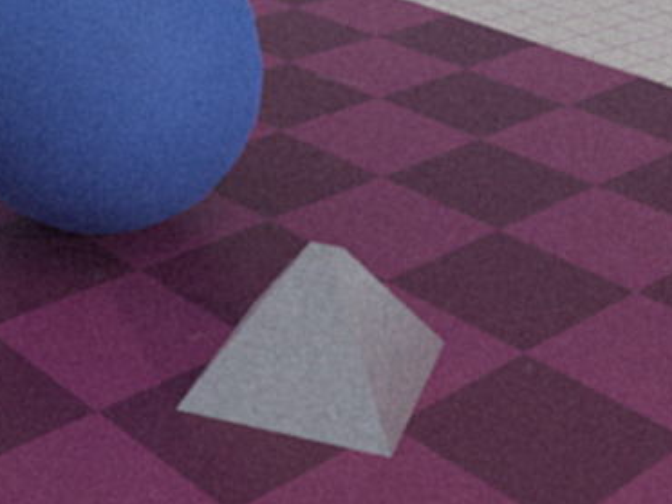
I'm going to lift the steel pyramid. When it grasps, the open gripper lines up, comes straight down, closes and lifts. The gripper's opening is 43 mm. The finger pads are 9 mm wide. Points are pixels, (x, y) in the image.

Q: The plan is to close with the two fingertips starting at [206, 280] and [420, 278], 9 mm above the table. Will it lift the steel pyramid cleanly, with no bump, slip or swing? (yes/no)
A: no
